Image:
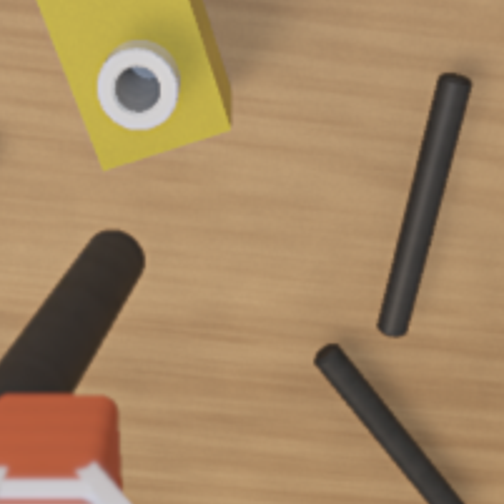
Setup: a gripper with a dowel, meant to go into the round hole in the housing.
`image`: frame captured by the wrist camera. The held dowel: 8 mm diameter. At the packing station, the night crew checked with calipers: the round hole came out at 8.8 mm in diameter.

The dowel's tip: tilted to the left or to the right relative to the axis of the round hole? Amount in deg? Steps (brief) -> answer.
Tip at (116, 256)
30 mm back along its center line: (48, 360)
If it were straight, that would be at (87, 363)
The difference has a component of 39.5 px to the left
At about 9.65 px/mm, that's 39.5 / 9.65 = 4.1 mm
Its tail end leans asin(4.1 / 30) = 8° that way, so its tip points to the right
Final answer: 8° right
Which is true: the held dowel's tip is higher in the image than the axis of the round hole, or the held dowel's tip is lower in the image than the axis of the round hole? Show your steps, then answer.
Tip at (116, 256), round hole at (137, 90)
Gap along the axis ≈ 76.2 mm
Pushed straight in, it lands at (156, 108)
Its miss has a component of 18.4 px toward the bottom of the picture
Scale that way ≈ 5.29 px/mm
Offset = 18.4 / 5.29 = 3.5 mm
Final answer: Lower
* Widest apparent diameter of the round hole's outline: 48 px
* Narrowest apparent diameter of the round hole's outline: 45 px
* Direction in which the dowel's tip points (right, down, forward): [0.15, -0.46, 0.87]
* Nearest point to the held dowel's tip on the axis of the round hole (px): (88, 230)
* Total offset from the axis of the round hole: 4.9 mm
